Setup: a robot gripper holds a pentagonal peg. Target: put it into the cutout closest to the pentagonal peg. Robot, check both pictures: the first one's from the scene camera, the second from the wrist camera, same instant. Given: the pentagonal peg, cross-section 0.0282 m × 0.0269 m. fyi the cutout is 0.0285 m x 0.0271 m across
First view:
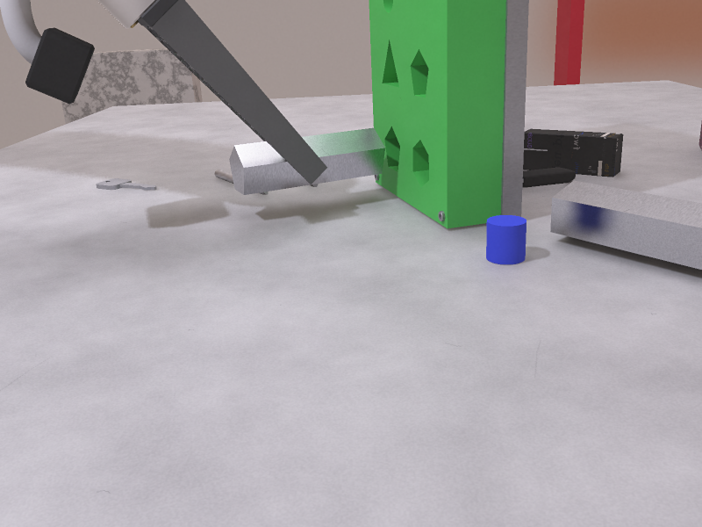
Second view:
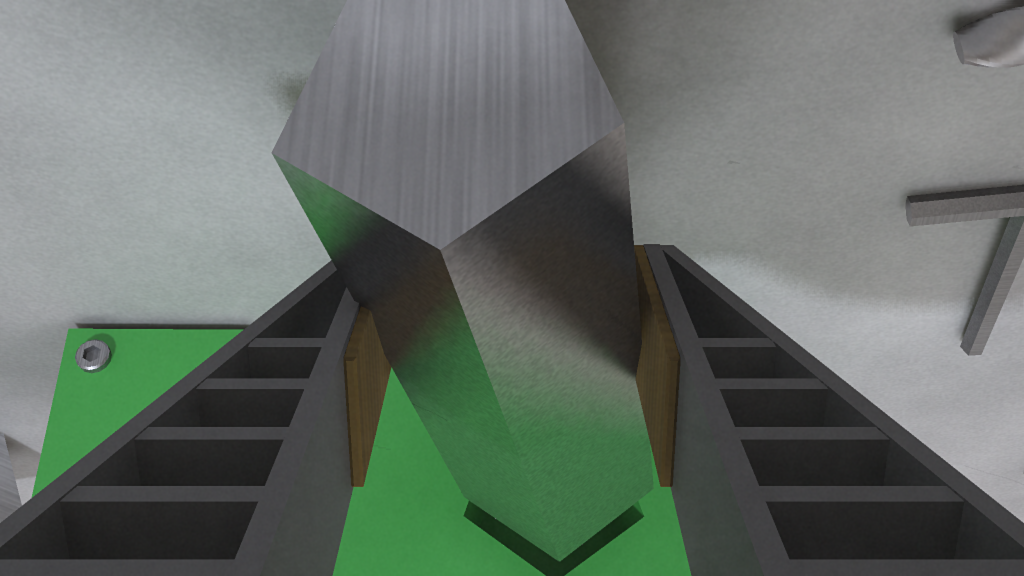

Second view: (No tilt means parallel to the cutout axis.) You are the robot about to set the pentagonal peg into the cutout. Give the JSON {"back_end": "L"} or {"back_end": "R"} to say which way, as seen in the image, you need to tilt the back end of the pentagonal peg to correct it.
{"back_end": "R"}
